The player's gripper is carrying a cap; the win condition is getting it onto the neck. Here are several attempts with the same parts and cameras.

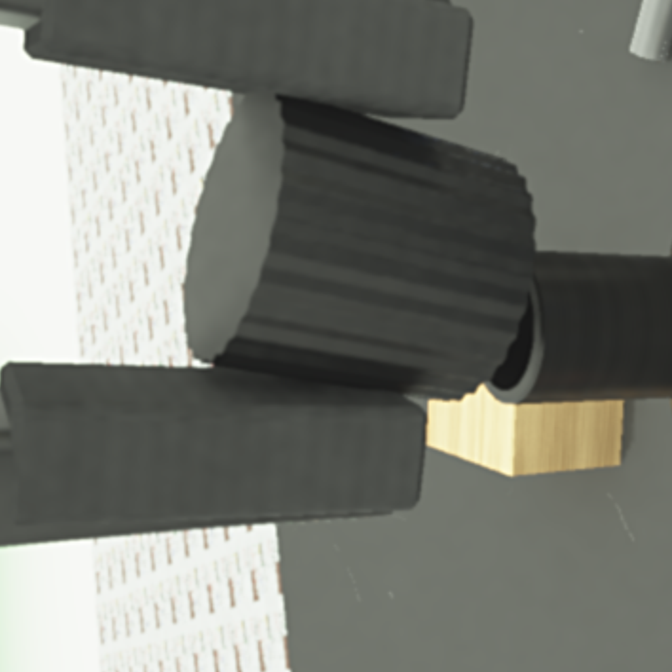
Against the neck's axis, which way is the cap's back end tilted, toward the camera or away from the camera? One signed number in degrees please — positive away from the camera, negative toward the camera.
-2

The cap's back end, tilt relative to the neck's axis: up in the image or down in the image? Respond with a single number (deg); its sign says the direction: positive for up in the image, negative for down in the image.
11

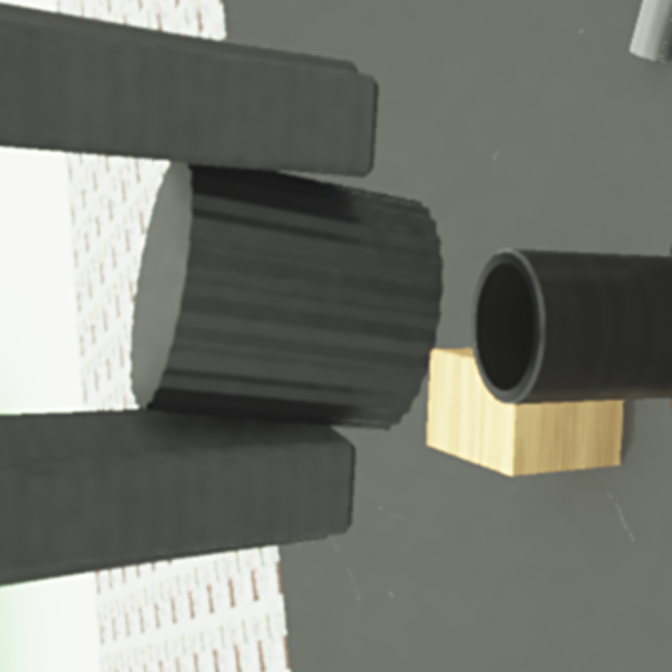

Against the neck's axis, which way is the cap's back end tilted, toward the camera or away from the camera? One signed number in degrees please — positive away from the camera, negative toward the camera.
2

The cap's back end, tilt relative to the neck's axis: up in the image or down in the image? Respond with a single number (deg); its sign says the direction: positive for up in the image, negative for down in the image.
8

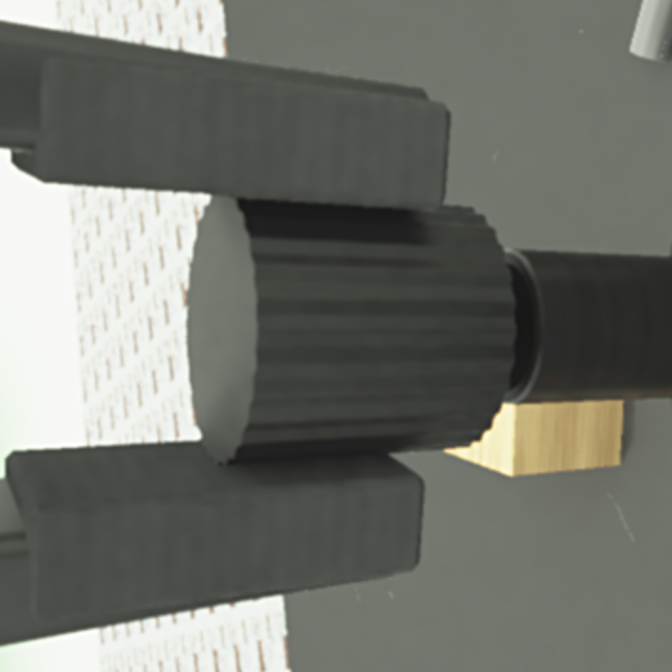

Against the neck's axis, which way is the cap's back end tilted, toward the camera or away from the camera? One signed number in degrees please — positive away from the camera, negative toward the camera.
0

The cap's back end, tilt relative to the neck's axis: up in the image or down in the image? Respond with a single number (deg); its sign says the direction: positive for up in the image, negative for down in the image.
0
